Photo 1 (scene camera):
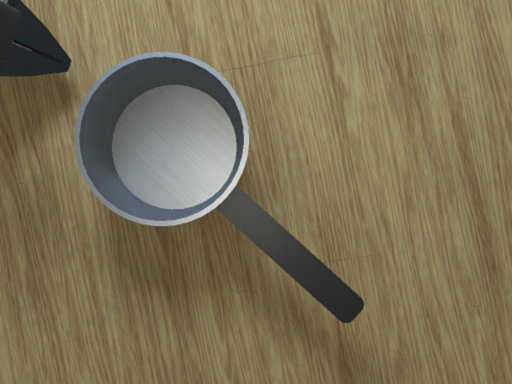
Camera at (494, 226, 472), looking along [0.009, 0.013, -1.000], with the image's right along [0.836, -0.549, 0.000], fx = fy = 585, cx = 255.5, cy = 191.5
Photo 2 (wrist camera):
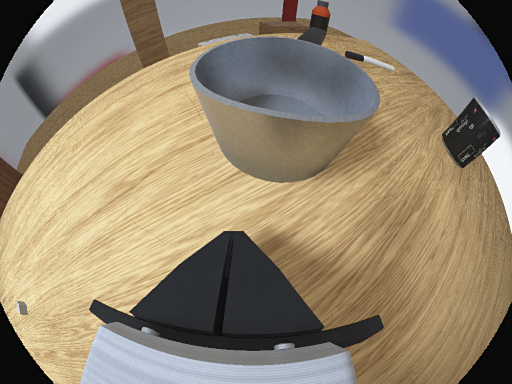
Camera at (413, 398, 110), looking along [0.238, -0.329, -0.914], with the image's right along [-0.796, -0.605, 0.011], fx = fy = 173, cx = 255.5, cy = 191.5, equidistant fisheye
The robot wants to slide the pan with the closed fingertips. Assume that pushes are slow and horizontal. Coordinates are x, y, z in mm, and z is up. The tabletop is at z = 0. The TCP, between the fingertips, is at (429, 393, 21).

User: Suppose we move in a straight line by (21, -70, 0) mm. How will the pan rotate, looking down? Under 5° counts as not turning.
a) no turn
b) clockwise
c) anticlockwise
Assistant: a

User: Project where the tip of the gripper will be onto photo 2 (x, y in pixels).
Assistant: (276, 136)

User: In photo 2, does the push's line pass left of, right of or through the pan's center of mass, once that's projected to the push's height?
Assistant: Through it
